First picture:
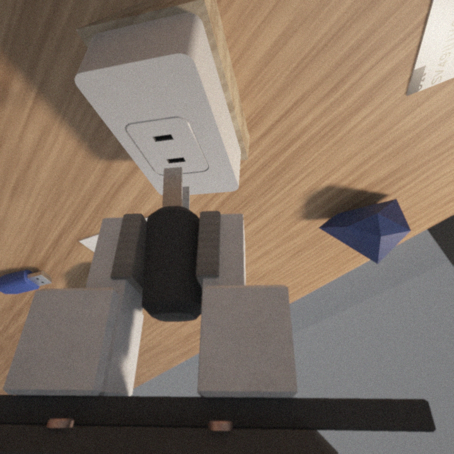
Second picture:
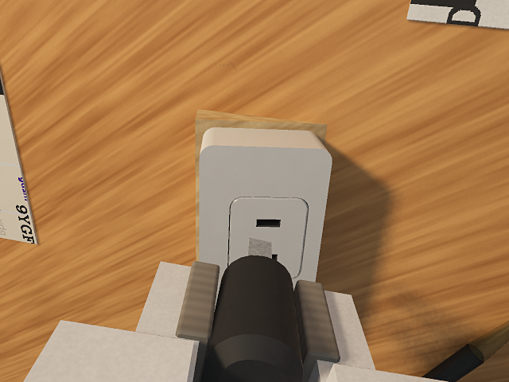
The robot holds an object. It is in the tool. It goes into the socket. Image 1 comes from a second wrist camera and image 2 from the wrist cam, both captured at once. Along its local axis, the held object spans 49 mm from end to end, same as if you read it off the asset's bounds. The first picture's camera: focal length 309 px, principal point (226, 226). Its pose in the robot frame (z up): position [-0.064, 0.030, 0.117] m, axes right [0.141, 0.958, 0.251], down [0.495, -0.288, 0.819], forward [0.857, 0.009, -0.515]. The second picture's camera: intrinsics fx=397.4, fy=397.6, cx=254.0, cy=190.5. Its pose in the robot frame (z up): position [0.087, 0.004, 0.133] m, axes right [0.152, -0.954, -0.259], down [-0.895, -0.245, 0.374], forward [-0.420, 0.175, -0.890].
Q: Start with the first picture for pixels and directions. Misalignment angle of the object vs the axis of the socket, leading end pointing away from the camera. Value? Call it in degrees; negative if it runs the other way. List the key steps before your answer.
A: If it were straight, the object would be seen about 55° from end-on
It's seen about 57° from end-on
Its tail end leans 57 - 55 = 2° further from the camera, so its leading end points nearer to the camera
=> -2
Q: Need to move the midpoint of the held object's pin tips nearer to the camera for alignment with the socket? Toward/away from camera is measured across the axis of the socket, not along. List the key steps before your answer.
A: The first picture: leading end at (177, 178), socket at (169, 149)
The second picture: leading end at (255, 261), socket at (267, 240)
Let g be the gap along the axis, d the offset away from the first picture's camera, and s the offset to the right in the first picture
s ≈ 4.7 mm
In the first picture it looks 9.2 mm out along the axis: 0.77 g + 0.64 d - 0.02 s = 9.2
In the second picture it looks 5.1 mm out along the axis: 0.52 g - 0.63 d - 0.57 s = 5.1
Solving: g = 13.2 mm, d = -1.4 mm
=> no
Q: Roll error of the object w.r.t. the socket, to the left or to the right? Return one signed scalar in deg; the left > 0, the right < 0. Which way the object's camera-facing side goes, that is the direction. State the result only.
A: -9
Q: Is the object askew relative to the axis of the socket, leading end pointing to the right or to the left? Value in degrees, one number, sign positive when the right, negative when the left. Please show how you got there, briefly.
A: Leading end at (177, 178)
30 mm back along its center line: (176, 256)
If it were straight, that would be at (164, 254)
The difference has a component of 12.0 px to the right
At about 3.14 px/mm, that's 12.0 / 3.14 = 3.8 mm
Its tail end leans asin(3.8 / 30) = 7° that way, so its leading end points to the left
=> -7
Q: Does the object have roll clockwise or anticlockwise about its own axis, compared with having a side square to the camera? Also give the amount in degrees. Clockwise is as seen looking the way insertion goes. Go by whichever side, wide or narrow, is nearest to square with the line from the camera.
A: 14° anticlockwise
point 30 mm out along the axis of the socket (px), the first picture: (156, 217)
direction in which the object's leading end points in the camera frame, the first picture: [-0.05, -0.91, 0.41]
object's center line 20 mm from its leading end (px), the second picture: (253, 302)
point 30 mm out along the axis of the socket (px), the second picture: (278, 303)
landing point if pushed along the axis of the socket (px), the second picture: (252, 237)
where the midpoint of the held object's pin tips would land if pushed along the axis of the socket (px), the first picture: (182, 150)
